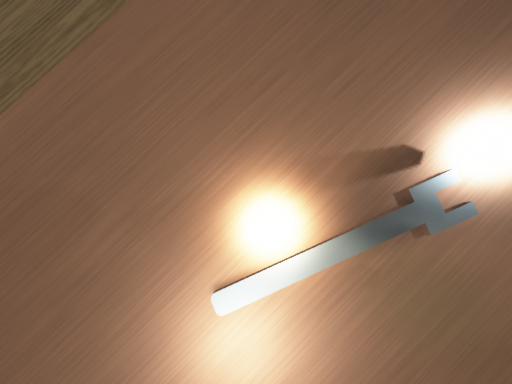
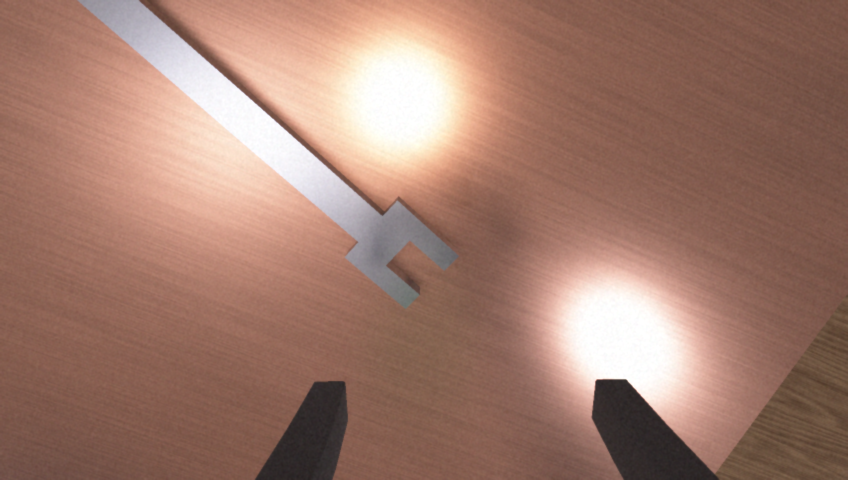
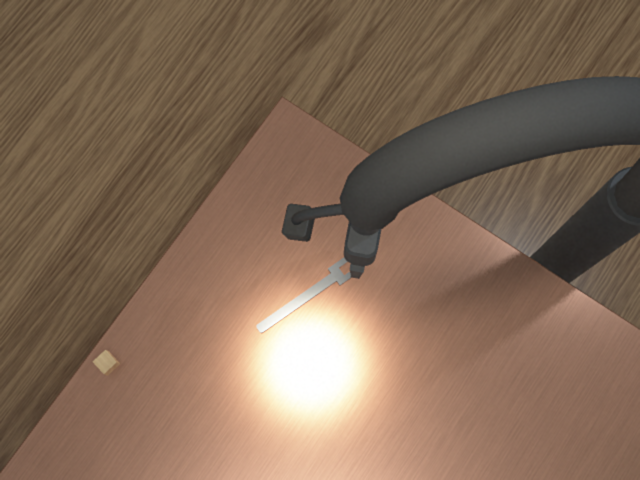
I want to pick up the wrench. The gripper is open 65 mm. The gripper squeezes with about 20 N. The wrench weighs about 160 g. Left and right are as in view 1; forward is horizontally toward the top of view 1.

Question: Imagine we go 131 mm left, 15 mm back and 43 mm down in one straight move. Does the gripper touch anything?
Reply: No.
